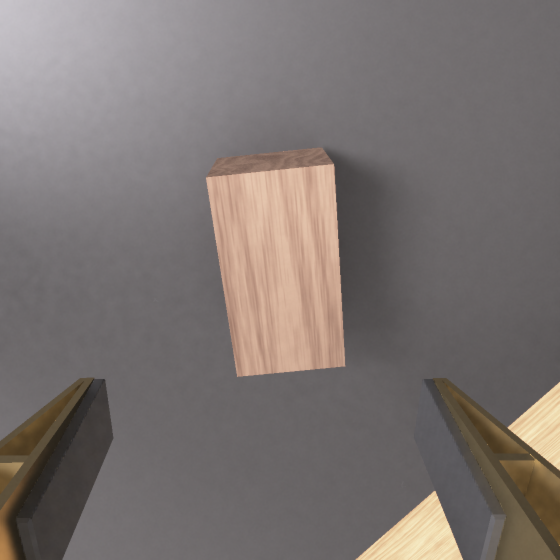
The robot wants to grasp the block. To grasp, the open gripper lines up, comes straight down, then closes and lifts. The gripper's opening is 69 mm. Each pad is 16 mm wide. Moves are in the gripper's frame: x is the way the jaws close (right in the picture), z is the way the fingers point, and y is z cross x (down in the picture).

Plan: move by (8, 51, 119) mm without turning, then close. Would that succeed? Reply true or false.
true

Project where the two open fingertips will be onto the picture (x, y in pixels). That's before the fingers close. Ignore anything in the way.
(211, 340) and (353, 341)

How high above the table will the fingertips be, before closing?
24 mm

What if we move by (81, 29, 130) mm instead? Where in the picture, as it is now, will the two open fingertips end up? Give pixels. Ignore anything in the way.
(360, 291) and (498, 292)

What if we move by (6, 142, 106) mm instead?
(211, 501) and (340, 500)

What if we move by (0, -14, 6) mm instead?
(110, 338) and (417, 339)

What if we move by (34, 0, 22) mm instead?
(263, 356) and (519, 356)
